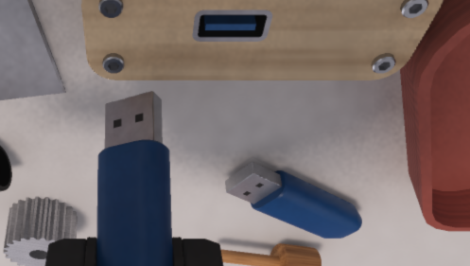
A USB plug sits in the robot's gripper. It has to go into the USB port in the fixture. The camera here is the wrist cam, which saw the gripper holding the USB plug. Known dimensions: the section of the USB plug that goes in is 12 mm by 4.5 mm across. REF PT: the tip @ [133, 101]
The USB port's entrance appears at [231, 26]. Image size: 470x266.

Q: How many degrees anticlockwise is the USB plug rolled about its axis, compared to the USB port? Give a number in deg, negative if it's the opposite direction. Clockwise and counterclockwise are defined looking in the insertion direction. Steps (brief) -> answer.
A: Across its tip, its midline runs from [109, 107] to [157, 94]
Matched to the USB port, that would run from [105, 101] to [160, 101]
So it's rolled about 28° anticlockwise
Answer: 28
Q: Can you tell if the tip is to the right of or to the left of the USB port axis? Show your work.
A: Tip at [133, 101], USB port at [231, 26]
Gap along the axis ≈ 1.3 mm
Pushed straight in, it lands at [133, 96]
Its miss has a component of 102.5 px to the left
Scale that way ≈ 4.88 px/mm
Offset = 102.5 / 4.88 = 21.0 mm
Answer: left
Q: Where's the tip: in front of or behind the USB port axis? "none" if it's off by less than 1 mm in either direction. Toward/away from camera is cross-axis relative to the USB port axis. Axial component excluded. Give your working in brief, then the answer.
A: Tip at [133, 101], USB port at [231, 26]
Gap along the axis ≈ 1.3 mm
Pushed straight in, it lands at [133, 96]
Its miss has a component of 60.8 px away from the viewer
Scale that way ≈ 3.75 px/mm
Offset = 60.8 / 3.75 = 16.2 mm
Answer: behind
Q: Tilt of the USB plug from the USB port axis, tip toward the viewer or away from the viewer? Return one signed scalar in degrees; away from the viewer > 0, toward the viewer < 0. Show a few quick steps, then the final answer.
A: If it were straight, the USB plug would be seen about 46° from end-on
It's seen about 61° from end-on
Its back end leans 61 - 46 = 15° away from the viewer, so its tip points toward the viewer
Answer: -15
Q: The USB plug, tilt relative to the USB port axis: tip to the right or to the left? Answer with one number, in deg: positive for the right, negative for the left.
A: 1
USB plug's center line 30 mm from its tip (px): [134, 233]
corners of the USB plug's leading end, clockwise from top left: [104, 103], [152, 89], [162, 99], [114, 111]
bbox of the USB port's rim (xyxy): [197, 14, 267, 37]
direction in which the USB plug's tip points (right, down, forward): [-0.01, -0.96, 0.27]
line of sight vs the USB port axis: 39°
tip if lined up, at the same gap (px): [232, 30]
